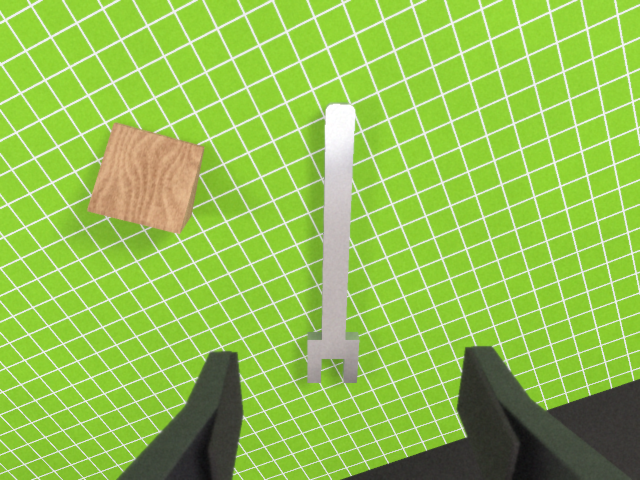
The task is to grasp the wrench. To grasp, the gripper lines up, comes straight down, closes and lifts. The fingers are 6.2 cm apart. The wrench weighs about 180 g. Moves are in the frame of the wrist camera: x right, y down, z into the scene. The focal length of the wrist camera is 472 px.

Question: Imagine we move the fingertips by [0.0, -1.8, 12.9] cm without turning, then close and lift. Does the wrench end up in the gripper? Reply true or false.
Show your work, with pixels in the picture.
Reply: Open fingertips: [280, 280] and [391, 278]
Their height above the table: 1.2 cm
Way in: clear.
Between the pads: nothing. They close 0.3 cm short of it.
Answer: false

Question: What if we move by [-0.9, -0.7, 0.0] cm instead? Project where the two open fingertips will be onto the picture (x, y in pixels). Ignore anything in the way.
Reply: [209, 359] and [429, 355]

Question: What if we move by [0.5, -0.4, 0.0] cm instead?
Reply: [258, 368] and [478, 363]

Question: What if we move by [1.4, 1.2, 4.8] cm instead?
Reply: [298, 375] and [459, 372]

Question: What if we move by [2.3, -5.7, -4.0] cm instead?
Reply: [325, 154] and [638, 149]

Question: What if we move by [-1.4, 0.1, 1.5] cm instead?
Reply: [203, 372] and [400, 368]

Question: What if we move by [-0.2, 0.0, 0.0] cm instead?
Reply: [235, 383] and [454, 378]

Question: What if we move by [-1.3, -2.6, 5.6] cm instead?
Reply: [232, 275] and [387, 273]
